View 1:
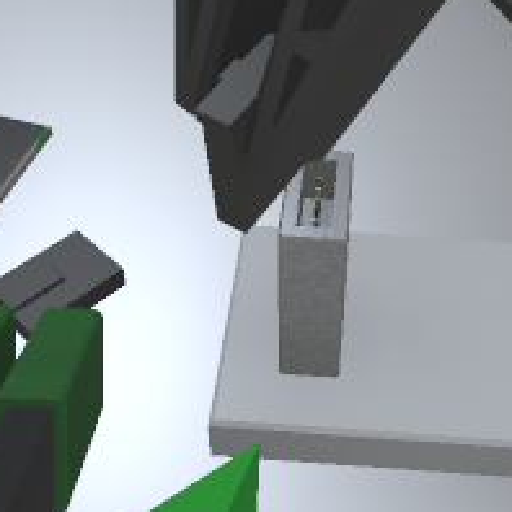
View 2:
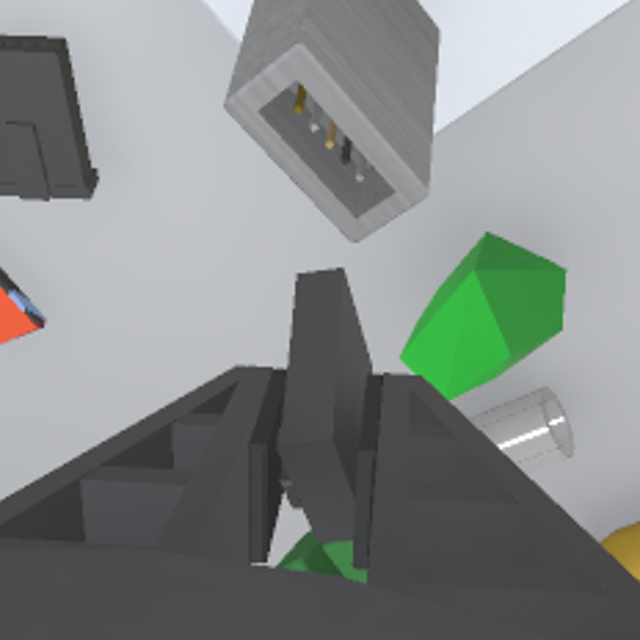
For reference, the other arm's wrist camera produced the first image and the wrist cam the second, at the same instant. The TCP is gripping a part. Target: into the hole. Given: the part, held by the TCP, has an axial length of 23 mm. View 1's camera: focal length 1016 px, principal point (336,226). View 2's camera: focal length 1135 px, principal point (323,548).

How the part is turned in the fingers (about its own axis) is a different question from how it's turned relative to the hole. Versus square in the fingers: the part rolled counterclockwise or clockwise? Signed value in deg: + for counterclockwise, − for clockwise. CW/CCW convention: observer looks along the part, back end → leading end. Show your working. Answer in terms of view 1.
Across its leading end, its midline runs from (248,186) to (276,199)
Square in the fingers, that would run from (250,184) to (273,202)
So it's rolled about 13° counterclockwise
So: 13
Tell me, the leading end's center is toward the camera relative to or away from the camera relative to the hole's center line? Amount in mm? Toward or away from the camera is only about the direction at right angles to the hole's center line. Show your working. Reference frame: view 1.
View 1: leading end at (262,193), hole at (317,191)
View 2: leading end at (336,320), hole at (328,152)
Let g be the gap along the axis, d the offset away from view 1's camera, and s the offset to the right in view 1
s ≈ -8.6 mm
In view 1 it looks -0.5 mm out along the axis: 0.73 g + 0.69 d + 0.02 s = -0.5
In view 2 it looks 16.8 mm out along the axis: 0.54 g - 0.49 d - 0.69 s = 16.8
Solving: g = 10.0 mm, d = -11.1 mm
So: 11.1 mm toward
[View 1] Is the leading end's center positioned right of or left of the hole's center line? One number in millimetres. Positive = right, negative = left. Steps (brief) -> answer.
Leading end at (262,193), hole at (317,191)
Gap along the axis ≈ 10.1 mm
Pushed straight in, it lands at (263,240)
Its miss has a component of 54.1 px left
Scale that way ≈ 6.29 px/mm
Offset = 54.1 / 6.29 = 8.6 mm
So: -8.6
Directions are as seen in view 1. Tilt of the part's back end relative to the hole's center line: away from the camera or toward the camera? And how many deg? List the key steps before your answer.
Leading end at (262,193)
20 mm back along its center line: (251,94)
If it were straight, that would be at (259,84)
The difference has a component of 9.8 px toward the camera
At about 4.65 px/mm, that's 9.8 / 4.65 = 2.1 mm
Its back end leans asin(2.1 / 20) = 6° that way, so its leading end points away from the camera
So: 6° toward
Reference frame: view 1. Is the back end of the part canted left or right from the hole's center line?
left
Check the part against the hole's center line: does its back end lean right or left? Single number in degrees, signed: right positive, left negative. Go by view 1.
-3
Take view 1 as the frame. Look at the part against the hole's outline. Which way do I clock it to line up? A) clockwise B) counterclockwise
B
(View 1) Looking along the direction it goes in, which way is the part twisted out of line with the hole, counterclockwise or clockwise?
It's twisted 28° clockwise out of line.
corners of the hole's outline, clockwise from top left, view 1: (304,157), (337,160), (331,227), (296,225)
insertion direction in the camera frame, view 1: [-0.04, 0.70, 0.71]
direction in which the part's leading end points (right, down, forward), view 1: [0.01, 0.62, 0.78]
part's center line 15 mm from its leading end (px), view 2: (329,429)
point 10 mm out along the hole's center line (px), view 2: (318,209)
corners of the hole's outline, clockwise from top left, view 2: (256,111), (297,79), (396,192), (356,218)
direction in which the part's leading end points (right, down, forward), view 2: [0.06, -0.84, 0.54]
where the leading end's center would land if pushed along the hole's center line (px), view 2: (344,263)
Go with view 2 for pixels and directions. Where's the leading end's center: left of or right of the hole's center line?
right
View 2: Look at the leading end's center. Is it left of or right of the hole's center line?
right
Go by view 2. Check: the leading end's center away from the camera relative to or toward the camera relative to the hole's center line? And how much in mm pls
13.6 mm away
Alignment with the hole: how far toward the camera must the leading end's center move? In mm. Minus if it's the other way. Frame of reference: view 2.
13.6
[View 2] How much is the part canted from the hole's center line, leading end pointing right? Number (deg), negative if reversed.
-3
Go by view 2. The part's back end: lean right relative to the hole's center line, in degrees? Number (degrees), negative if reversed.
3
